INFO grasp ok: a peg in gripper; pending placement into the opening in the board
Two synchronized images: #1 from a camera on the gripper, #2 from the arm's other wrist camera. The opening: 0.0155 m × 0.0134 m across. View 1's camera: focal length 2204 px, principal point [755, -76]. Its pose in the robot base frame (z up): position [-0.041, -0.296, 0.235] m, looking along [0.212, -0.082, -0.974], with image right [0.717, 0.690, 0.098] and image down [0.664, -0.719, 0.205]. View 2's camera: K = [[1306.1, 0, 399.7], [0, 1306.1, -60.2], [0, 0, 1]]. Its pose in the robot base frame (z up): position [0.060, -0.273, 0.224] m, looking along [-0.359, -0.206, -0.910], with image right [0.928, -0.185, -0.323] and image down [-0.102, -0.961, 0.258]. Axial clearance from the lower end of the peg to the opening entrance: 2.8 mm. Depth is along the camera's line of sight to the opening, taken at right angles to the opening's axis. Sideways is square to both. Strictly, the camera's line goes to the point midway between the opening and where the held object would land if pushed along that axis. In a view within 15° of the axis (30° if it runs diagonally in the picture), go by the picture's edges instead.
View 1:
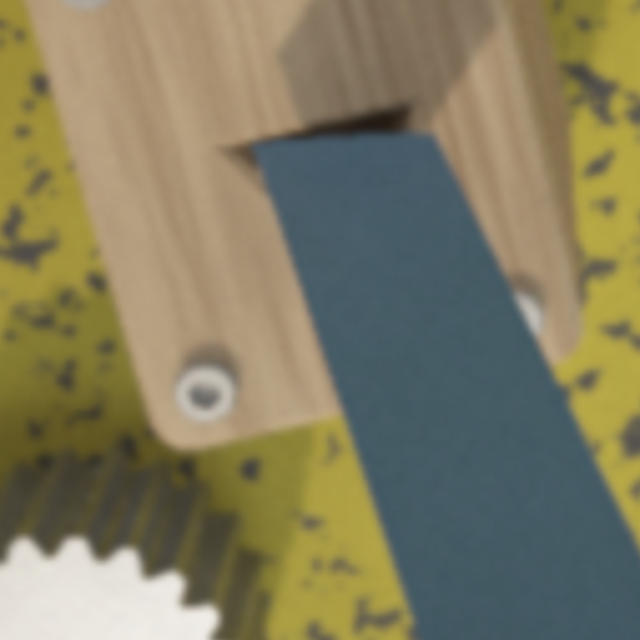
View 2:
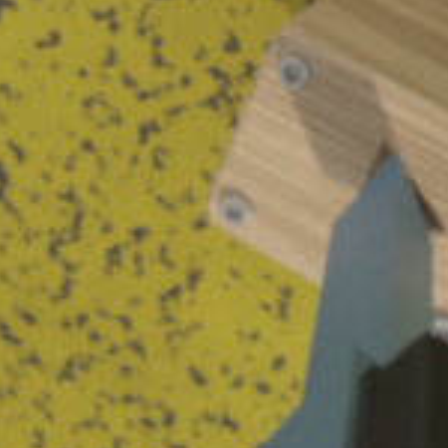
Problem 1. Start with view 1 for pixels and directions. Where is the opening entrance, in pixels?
[333, 176]

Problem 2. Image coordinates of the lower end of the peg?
[341, 183]

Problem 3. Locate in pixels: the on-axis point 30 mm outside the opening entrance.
[294, 313]

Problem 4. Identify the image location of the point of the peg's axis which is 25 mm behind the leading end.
[407, 350]

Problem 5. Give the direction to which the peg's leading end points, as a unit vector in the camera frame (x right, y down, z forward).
[-0.35, -0.38, 0.86]

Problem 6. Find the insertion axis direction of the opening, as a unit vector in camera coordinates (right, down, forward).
[-0.10, -0.20, 0.97]

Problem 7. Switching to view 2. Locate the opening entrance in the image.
[392, 201]

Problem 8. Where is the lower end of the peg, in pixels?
[387, 204]

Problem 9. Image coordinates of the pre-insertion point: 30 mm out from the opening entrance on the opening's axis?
[314, 306]

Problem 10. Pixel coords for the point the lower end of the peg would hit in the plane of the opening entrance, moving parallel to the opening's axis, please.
[393, 196]

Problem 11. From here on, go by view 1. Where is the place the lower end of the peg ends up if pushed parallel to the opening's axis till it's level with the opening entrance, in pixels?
[344, 173]

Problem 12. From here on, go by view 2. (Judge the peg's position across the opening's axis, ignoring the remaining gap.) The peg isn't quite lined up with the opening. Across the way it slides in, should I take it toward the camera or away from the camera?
away

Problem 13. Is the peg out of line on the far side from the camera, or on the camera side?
On the camera side, 1 mm.

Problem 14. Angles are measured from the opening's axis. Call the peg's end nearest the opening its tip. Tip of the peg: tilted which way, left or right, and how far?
12° to the left

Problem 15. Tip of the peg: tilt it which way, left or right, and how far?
12° to the right

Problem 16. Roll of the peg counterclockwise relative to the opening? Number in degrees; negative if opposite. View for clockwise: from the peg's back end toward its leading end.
-17

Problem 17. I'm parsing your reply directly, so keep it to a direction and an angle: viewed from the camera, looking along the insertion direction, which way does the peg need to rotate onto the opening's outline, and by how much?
counterclockwise 17°

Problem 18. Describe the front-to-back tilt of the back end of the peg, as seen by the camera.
Leaning toward the camera

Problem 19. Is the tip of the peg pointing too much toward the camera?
No
